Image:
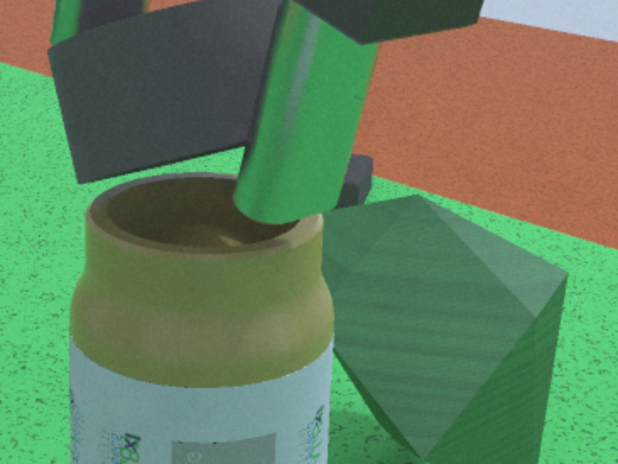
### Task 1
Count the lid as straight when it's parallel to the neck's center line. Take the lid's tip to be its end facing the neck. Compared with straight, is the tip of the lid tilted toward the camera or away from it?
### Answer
The tip is tilted 19° toward the camera.

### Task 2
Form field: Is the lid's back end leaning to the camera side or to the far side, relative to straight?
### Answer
The back end leans 19° to the far side.

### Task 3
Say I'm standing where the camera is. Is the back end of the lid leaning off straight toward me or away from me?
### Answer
Away

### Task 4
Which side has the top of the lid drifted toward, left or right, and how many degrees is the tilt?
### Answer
Left, 15°

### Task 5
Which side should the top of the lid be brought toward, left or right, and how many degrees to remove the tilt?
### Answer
Right, 15°
